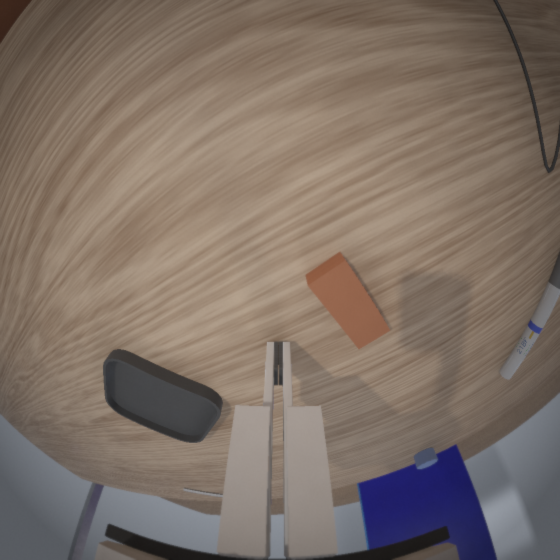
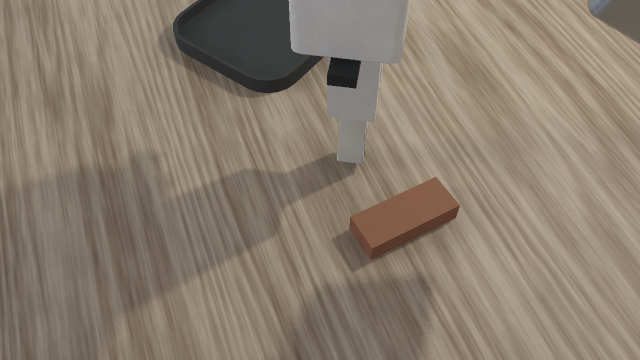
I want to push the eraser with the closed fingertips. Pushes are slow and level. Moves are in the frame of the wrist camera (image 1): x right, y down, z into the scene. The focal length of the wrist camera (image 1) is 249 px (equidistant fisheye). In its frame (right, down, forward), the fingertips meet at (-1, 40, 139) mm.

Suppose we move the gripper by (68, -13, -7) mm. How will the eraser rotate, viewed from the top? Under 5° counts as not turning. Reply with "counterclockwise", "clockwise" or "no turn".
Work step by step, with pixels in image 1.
The push goes from (278, 349) to (395, 326).
In image 1, it goes mostly right.
The center of mass is at (351, 304).
The push's line passes below the center of mass.
Pushing right, below the center of mass, turns it counterclockwise.
Answer: counterclockwise
